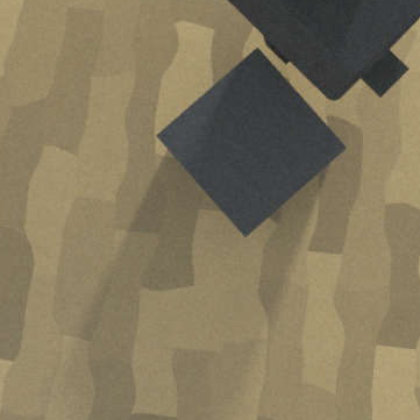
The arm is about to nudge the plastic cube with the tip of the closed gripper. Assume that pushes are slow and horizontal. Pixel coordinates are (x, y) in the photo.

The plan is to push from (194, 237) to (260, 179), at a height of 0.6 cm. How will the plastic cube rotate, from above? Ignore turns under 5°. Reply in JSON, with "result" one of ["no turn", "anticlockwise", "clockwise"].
{"result": "anticlockwise"}
